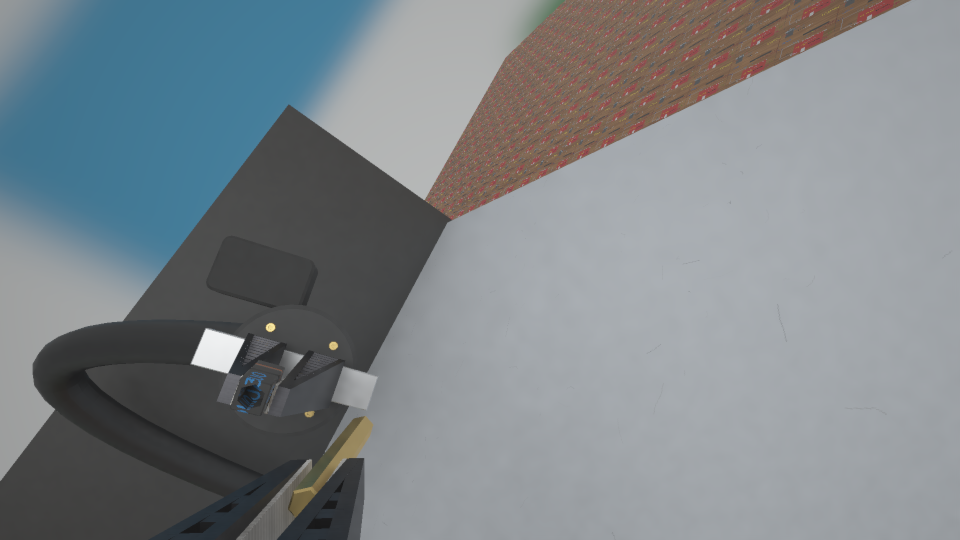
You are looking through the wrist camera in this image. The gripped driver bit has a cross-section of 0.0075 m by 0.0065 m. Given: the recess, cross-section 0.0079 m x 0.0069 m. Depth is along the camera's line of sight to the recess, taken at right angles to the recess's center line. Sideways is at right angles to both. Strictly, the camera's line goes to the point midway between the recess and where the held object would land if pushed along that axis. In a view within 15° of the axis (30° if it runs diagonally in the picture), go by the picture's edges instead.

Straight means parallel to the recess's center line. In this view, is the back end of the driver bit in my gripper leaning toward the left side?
Yes
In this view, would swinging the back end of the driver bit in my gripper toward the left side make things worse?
Yes
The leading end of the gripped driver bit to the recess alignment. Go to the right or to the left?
Left
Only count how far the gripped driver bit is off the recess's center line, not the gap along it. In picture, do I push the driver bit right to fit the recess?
No
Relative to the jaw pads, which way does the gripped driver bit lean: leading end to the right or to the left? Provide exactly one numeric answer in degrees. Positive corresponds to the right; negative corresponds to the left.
0
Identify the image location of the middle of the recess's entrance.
(250,396)
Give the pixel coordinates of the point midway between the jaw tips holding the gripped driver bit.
(327,478)
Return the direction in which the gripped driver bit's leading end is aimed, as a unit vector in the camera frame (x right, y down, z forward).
[-0.03, 0.03, 1.00]
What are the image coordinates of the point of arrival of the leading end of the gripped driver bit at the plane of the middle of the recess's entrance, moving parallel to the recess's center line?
(362,422)
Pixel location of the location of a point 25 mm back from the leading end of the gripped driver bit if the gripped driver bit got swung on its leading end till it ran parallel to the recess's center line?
(360,462)
